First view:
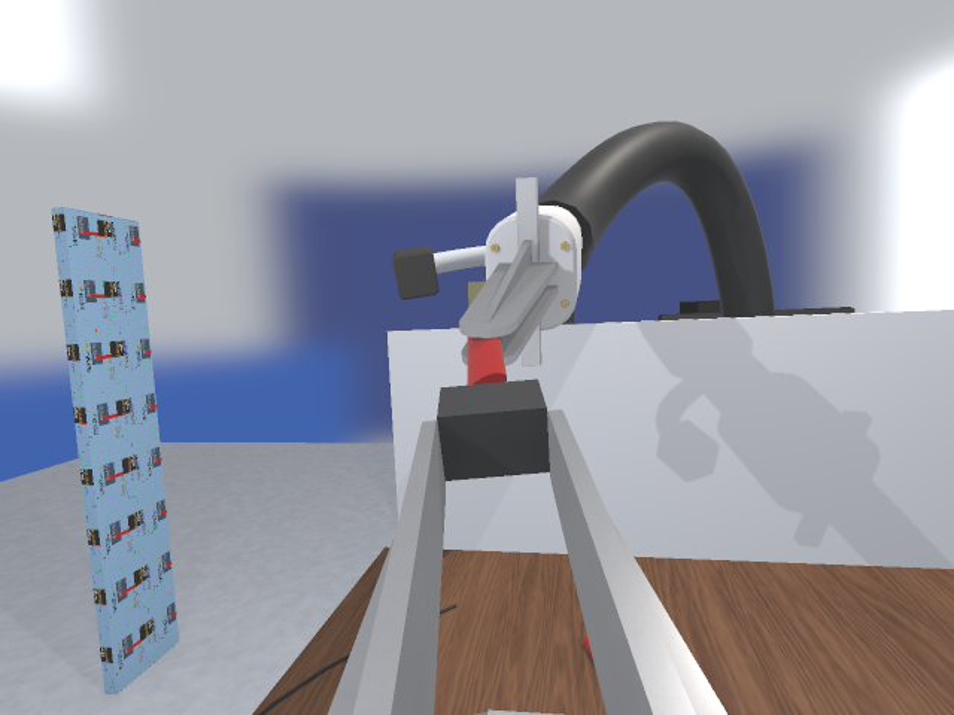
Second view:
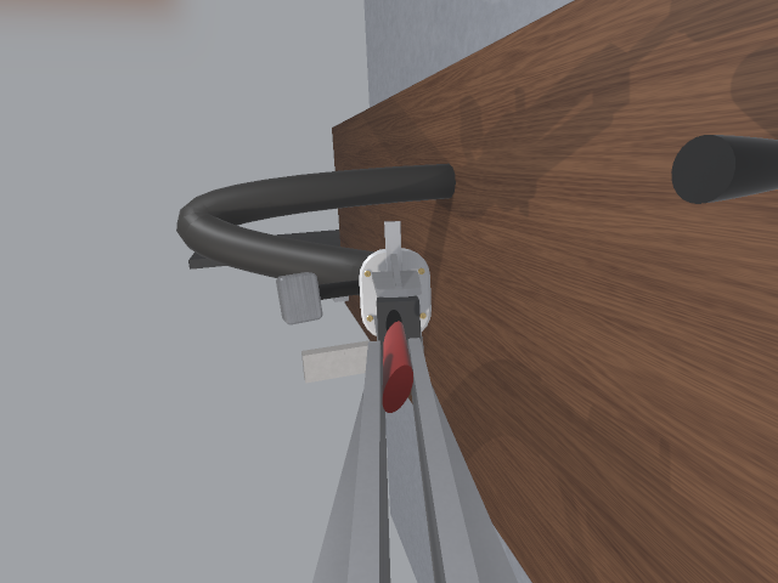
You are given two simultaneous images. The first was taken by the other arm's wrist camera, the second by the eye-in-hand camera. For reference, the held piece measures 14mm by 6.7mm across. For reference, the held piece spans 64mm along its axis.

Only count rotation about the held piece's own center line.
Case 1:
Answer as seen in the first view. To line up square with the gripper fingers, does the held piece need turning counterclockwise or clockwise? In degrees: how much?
Clockwise, 27.5 degrees

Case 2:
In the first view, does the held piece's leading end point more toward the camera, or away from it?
Toward

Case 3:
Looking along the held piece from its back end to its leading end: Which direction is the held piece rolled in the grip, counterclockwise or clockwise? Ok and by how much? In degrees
Clockwise, 27.5 degrees
